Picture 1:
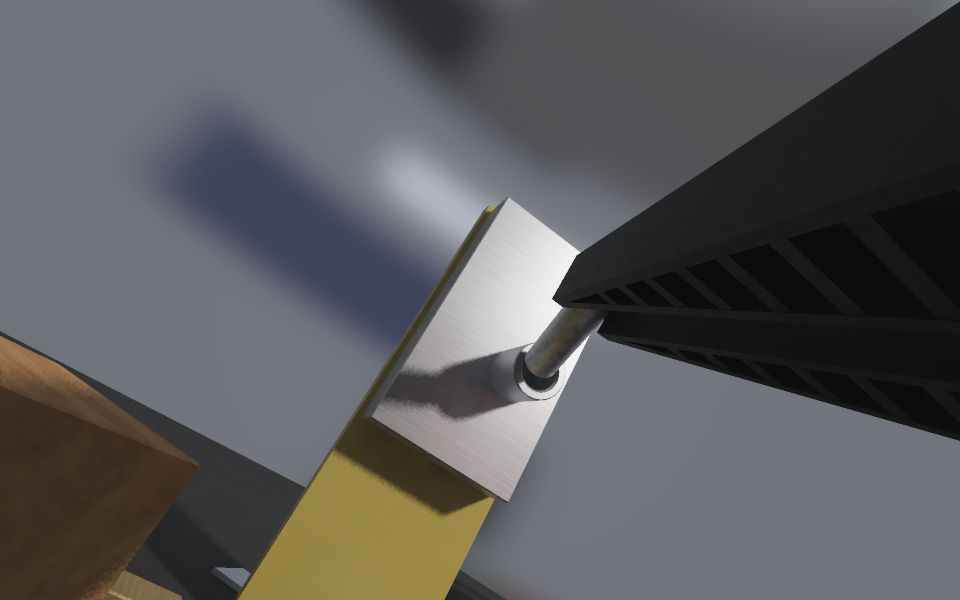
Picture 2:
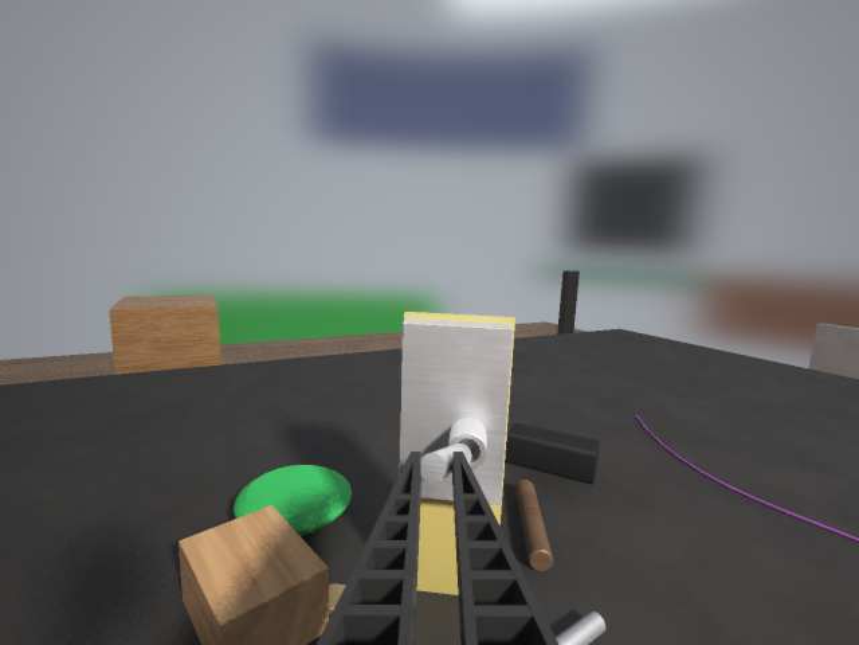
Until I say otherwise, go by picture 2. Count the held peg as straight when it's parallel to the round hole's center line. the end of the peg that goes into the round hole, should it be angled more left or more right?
left
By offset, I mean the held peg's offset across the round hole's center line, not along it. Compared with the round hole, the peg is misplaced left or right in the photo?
Left
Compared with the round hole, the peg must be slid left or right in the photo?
Right
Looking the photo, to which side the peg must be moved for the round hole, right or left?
Right
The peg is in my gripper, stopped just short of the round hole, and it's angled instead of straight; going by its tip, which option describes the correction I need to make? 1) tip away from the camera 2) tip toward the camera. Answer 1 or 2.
2
